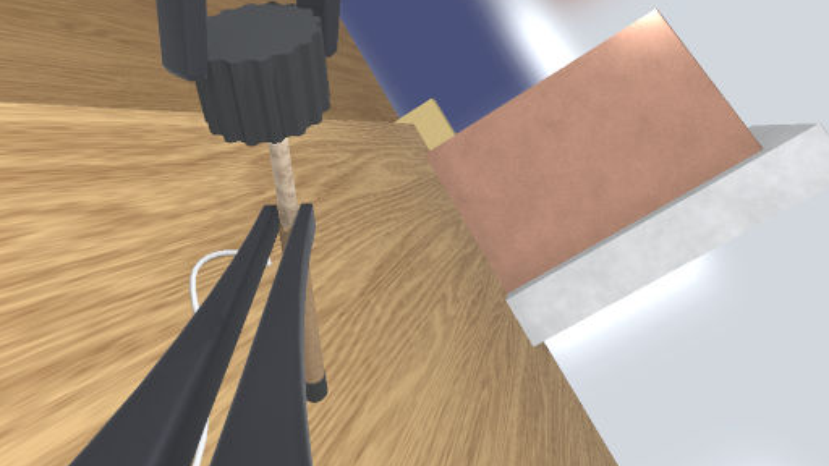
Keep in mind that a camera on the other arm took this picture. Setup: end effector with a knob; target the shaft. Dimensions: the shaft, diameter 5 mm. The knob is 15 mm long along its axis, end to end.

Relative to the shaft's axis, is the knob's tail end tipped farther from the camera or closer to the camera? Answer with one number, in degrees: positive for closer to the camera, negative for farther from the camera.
13

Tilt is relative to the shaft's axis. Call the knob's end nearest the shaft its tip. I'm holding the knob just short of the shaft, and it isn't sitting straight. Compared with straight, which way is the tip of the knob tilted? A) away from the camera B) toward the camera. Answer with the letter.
A

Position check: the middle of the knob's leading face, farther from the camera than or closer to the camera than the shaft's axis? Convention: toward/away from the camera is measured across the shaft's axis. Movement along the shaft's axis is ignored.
Closer

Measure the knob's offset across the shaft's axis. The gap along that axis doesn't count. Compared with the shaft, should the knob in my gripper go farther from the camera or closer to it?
It should go farther from the camera.
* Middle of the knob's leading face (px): [269, 107]
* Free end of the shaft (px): [278, 140]
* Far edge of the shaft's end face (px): [277, 136]
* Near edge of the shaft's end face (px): [278, 144]
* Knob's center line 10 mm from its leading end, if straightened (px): [260, 52]
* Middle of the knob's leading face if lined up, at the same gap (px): [264, 48]
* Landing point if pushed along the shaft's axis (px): [287, 229]
